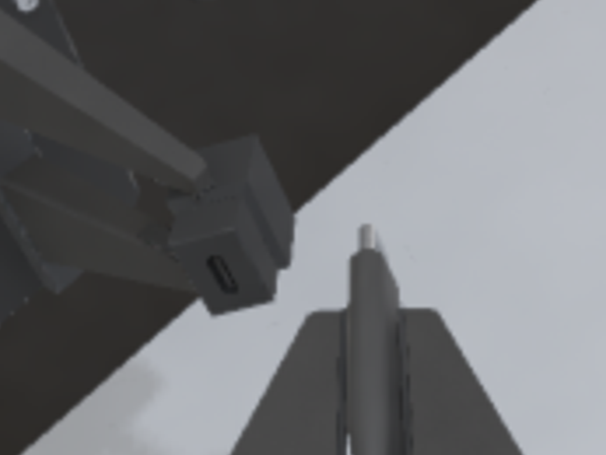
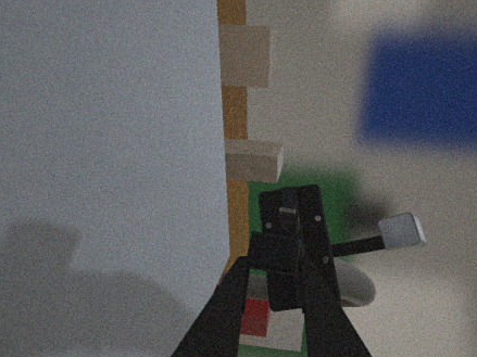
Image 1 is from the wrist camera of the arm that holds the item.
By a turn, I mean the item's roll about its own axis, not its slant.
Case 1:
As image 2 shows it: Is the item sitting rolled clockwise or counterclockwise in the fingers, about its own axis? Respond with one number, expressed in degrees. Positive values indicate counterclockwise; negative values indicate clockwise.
-18.9
